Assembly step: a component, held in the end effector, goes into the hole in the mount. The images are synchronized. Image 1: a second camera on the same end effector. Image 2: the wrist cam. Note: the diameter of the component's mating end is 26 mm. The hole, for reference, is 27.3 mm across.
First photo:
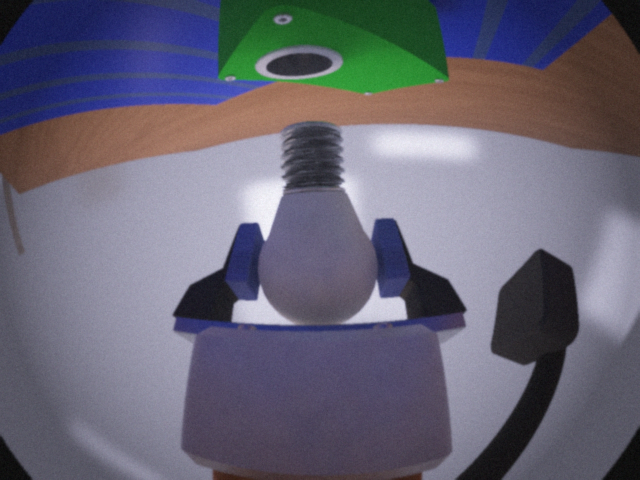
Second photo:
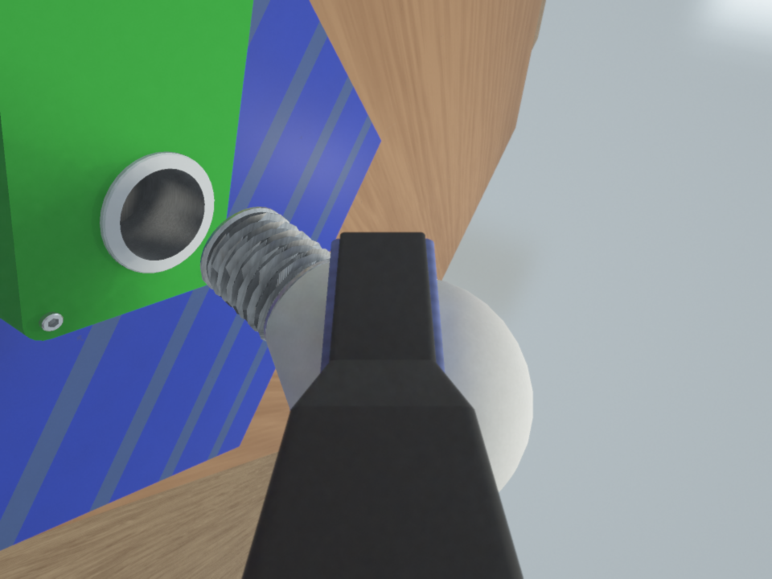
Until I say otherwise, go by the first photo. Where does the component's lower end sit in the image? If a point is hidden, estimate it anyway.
(310, 131)
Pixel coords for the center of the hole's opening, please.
(299, 66)
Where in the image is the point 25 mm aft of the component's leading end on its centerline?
(314, 192)
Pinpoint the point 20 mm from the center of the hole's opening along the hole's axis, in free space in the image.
(302, 110)
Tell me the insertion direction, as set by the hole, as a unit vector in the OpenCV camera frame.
[-0.06, -0.93, -0.36]
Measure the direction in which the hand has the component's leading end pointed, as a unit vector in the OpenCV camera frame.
[-0.05, -0.99, -0.13]
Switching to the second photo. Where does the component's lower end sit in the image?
(244, 248)
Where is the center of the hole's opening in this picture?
(166, 216)
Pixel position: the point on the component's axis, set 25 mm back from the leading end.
(309, 305)
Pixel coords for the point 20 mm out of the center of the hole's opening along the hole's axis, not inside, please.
(220, 242)
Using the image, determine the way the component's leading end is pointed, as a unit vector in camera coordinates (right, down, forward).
[-0.74, -0.57, 0.37]
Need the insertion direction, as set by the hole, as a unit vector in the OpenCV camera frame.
[-0.87, -0.40, 0.27]
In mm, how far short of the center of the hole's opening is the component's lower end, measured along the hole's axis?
29 mm
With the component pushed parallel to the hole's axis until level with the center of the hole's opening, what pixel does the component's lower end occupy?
(161, 209)
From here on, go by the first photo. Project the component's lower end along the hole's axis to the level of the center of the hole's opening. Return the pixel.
(306, 65)
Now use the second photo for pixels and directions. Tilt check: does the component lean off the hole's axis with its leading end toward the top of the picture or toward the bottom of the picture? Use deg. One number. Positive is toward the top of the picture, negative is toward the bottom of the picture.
13
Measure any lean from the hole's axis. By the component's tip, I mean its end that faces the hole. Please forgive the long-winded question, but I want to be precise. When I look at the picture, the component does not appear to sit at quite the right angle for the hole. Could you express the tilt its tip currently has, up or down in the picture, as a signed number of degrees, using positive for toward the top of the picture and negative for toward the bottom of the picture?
+13°
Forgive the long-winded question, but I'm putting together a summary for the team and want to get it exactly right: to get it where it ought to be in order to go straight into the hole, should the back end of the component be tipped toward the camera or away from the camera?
Away
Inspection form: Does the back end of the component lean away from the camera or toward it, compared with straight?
The back end leans 5° toward the camera.
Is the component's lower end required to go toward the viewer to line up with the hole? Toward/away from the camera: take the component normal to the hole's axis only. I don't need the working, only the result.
no
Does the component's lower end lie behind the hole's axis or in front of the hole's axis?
in front
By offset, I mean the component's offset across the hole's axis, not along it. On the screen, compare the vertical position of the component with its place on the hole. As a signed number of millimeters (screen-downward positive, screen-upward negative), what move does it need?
+1 mm
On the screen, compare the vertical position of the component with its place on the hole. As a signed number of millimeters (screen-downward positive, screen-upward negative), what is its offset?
-1 mm
